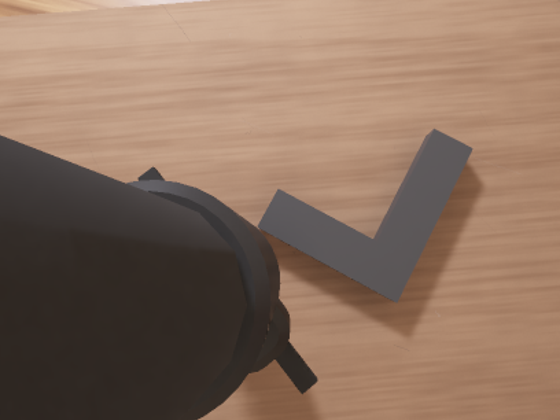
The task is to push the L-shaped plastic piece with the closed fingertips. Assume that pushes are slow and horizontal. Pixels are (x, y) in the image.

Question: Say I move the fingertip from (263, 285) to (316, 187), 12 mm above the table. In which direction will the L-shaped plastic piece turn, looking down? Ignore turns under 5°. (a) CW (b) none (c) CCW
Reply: a
